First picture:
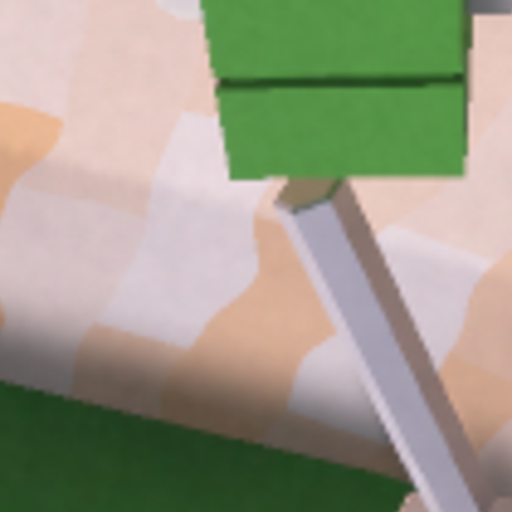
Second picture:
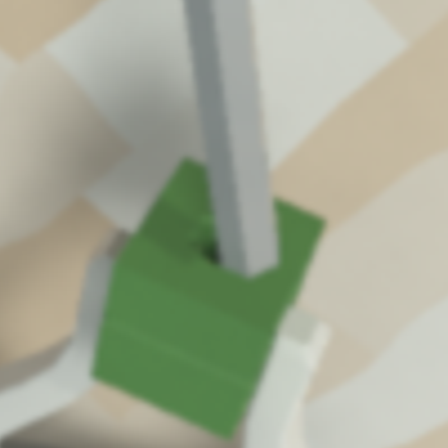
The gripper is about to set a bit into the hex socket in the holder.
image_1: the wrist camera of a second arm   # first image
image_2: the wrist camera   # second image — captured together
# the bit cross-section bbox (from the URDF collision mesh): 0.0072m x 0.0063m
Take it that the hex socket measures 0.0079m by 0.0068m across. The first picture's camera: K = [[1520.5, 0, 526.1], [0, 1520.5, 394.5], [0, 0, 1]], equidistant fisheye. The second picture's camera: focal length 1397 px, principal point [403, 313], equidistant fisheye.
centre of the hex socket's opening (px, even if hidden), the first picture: [357, 100]
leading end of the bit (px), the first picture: [307, 186]
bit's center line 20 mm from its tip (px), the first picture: [384, 346]
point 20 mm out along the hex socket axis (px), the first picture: [372, 259]
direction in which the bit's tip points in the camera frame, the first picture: [-0.29, -0.70, -0.65]
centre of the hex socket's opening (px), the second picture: [224, 240]
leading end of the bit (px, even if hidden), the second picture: [250, 256]
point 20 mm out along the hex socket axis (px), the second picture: [262, 121]
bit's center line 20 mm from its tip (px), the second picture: [233, 128]
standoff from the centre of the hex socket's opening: 5 mm
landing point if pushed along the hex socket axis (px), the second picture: [240, 285]
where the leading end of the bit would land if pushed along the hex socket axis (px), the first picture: [301, 140]
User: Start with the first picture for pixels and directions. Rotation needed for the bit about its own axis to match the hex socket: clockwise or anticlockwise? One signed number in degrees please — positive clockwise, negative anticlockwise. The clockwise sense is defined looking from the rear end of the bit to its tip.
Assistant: 19
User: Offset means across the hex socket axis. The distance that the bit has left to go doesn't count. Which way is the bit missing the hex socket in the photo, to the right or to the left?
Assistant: It's missing it to the left.
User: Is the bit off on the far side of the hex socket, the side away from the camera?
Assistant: No
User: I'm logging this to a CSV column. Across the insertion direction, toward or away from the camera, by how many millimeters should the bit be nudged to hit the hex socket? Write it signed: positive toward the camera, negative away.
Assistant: -5
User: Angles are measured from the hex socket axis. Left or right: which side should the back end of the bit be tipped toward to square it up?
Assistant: Left
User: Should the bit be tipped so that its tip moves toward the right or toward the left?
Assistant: Its tip should move toward the right.
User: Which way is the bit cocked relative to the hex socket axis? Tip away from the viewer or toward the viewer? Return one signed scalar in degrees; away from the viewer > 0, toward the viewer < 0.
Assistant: 9
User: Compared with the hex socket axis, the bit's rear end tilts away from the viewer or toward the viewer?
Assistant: toward
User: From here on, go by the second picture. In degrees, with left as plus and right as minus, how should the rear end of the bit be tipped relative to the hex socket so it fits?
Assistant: -18°
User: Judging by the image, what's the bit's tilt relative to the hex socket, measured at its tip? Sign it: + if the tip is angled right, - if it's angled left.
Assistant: 18°
